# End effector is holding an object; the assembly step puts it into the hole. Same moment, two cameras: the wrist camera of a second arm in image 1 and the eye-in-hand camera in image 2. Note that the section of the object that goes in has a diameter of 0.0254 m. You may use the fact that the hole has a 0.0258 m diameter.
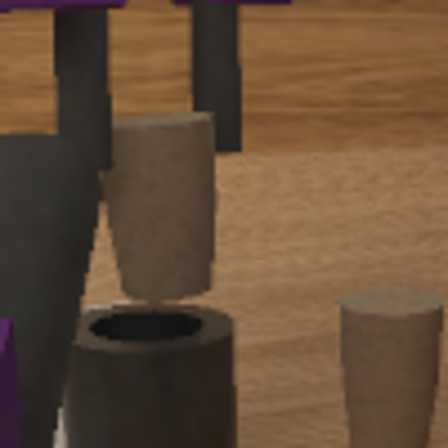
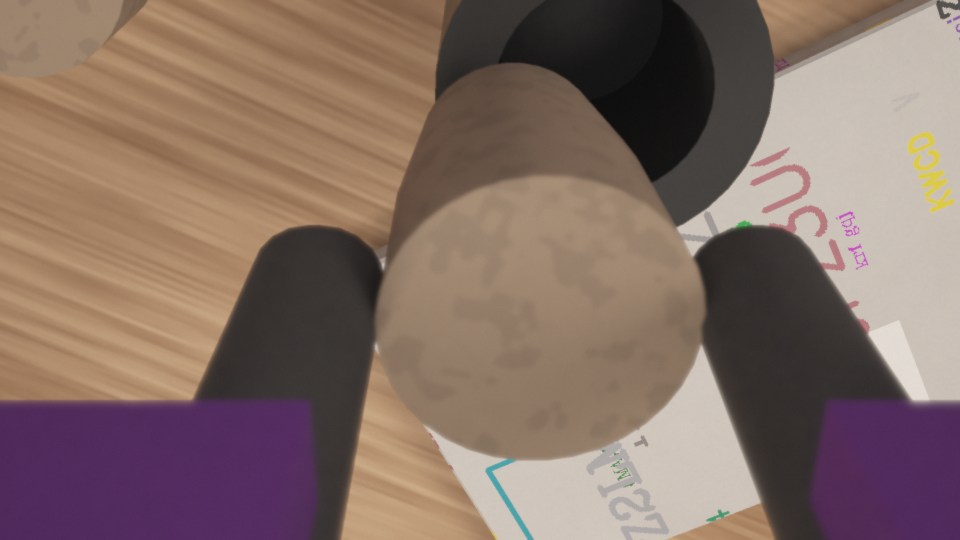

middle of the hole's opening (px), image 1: (146, 325)
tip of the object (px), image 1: (167, 289)
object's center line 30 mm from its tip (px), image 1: (157, 160)
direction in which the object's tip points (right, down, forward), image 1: [0.07, 0.99, 0.15]
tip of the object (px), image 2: (510, 151)
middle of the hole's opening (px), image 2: (604, 93)
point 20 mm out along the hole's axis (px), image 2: (625, 150)
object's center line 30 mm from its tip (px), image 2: (531, 275)
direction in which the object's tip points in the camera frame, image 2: [-0.04, -0.47, 0.88]
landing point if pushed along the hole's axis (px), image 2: (509, 136)
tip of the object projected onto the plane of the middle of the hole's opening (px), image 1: (168, 311)

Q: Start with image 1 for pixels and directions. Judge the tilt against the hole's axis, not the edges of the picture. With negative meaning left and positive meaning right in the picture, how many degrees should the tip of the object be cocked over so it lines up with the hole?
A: -3°

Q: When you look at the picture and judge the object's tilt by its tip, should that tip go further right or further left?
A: The tip should go further left.

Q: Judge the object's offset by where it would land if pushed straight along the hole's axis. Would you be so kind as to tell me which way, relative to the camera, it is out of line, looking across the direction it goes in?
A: Away from the camera

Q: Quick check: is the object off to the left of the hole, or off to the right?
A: It's off to the right.

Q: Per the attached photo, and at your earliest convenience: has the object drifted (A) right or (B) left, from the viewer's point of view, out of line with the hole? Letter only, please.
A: A

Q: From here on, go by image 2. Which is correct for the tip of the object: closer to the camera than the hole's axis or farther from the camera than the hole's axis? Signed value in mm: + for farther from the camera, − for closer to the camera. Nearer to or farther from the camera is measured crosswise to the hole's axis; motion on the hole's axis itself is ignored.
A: 3

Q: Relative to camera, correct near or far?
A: Near

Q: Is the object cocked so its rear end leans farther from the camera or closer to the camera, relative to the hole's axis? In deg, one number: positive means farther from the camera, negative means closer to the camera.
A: 2

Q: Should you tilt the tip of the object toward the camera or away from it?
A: away
